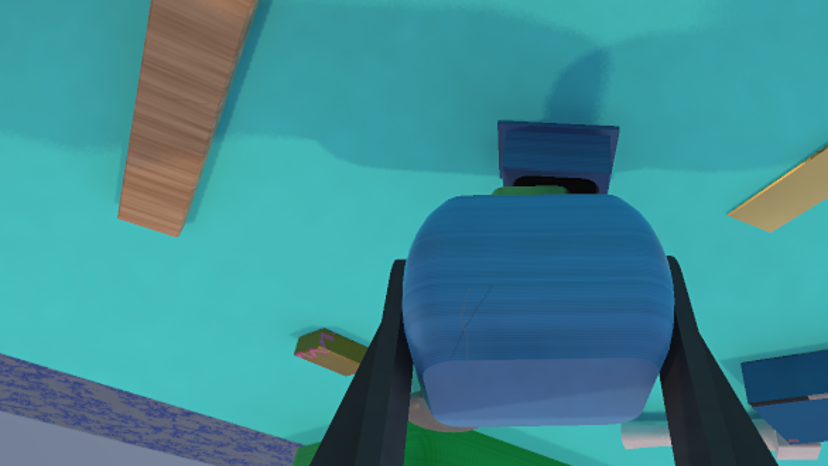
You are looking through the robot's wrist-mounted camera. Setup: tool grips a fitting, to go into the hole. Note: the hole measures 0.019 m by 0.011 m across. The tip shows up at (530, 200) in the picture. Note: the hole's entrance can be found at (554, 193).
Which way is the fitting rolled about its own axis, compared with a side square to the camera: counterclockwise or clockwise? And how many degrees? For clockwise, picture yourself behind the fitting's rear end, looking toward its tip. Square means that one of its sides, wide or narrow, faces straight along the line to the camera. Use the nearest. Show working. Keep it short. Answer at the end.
Across its tip, its midline runs from (491, 200) to (570, 200)
Square to the camera, that would run from (491, 202) to (570, 198)
So it's rolled about 3° clockwise
=> clockwise, 3°
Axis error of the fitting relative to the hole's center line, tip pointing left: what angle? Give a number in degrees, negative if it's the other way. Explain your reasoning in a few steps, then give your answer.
Tip at (530, 200)
30 mm back along its center line: (536, 324)
If it were straight, that would be at (522, 328)
The difference has a component of 13.7 px right
At about 5.31 px/mm, that's 13.7 / 5.31 = 2.6 mm
Its rear end leans asin(2.6 / 30) = 5° that way, so its tip points left
=> +5
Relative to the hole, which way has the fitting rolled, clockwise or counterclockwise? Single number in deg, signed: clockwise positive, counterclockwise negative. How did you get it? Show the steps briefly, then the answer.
Across its tip, its midline runs from (491, 200) to (570, 200)
Matched to the hole, that would run from (491, 201) to (570, 200)
So it's rolled about 0°
=> 0
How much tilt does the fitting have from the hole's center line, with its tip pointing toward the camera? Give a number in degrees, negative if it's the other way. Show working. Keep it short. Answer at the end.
Tip at (530, 200)
30 mm back along its center line: (536, 324)
If it were straight, that would be at (522, 328)
The difference has a component of 3.5 px toward the camera
At about 2.28 px/mm, that's 3.5 / 2.28 = 1.5 mm
Its rear end leans asin(1.5 / 30) = 3° that way, so its tip points away from the camera
=> -3
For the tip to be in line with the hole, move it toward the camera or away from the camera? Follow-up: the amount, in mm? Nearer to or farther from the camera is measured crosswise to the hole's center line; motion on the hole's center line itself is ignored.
away, 2.8 mm
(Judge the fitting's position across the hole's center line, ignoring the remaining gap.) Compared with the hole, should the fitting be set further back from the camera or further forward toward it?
Further back
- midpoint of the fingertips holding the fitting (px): (533, 266)
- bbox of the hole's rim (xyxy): [513, 177, 596, 208]
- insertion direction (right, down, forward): [0.07, -0.76, 0.65]
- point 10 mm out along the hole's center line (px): (553, 229)
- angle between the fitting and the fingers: 0°
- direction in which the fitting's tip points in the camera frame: [-0.02, -0.72, 0.69]
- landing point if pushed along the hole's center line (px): (531, 184)
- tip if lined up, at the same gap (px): (554, 209)
